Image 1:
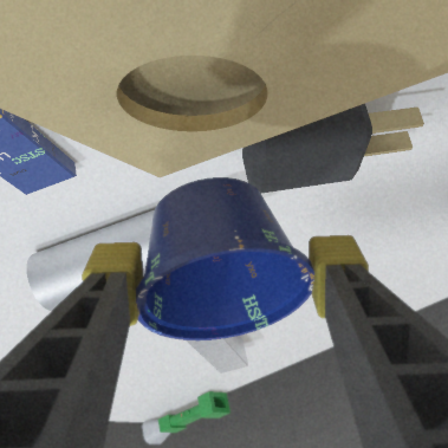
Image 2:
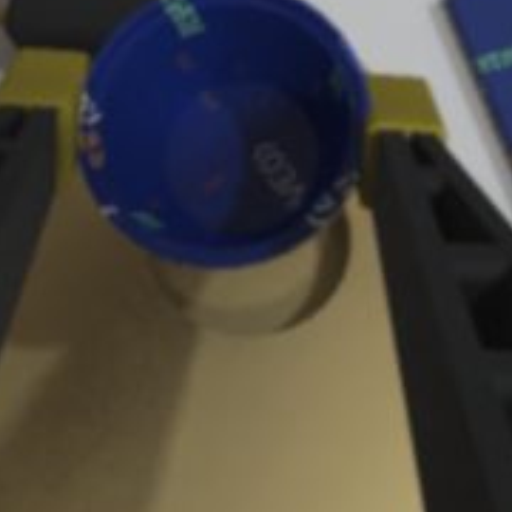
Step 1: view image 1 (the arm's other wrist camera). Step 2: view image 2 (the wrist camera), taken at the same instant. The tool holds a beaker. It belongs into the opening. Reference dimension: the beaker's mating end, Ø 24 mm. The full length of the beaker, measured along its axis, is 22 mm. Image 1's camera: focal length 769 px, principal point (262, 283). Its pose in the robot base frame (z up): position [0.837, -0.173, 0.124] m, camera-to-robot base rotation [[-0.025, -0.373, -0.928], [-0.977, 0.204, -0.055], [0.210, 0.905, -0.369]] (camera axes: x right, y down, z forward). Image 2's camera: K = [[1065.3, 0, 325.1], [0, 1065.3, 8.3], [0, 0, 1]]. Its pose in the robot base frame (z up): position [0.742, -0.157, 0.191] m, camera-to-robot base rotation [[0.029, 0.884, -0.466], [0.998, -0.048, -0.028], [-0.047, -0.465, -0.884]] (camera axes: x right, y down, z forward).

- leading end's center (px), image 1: (208, 211)
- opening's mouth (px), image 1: (192, 97)
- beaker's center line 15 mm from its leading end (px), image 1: (220, 271)
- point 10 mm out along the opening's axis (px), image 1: (194, 137)
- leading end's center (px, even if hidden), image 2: (242, 157)
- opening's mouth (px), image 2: (250, 234)
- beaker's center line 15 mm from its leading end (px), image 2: (229, 130)
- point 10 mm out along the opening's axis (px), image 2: (253, 209)
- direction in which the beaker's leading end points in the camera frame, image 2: [0.04, 0.36, 0.93]
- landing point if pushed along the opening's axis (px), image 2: (234, 232)
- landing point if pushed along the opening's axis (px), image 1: (204, 97)
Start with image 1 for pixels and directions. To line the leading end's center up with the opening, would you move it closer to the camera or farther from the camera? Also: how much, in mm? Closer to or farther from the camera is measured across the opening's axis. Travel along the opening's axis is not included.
0.2 mm closer
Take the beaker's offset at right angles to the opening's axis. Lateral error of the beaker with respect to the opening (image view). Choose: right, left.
Right
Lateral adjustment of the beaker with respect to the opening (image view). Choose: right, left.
Left
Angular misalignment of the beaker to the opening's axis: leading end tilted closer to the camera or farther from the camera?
farther
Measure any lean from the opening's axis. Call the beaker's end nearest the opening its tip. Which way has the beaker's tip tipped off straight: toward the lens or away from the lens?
Away from the lens, by 14°.
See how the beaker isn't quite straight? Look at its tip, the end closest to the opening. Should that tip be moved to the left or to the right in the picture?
Right
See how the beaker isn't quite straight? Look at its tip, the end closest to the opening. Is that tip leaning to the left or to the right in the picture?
Left
